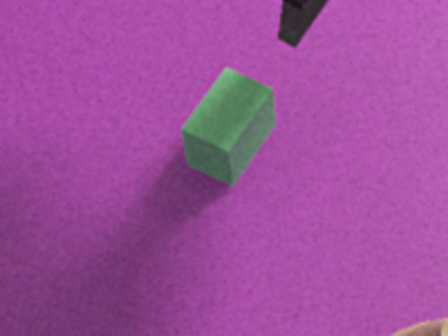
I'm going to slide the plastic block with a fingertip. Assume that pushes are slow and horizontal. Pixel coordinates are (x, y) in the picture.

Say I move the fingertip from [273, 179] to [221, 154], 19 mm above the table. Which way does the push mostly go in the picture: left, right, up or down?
left

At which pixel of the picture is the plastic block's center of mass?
[229, 126]

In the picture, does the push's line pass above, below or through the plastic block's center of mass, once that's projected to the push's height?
Below it

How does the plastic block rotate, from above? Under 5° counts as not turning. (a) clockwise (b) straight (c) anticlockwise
a
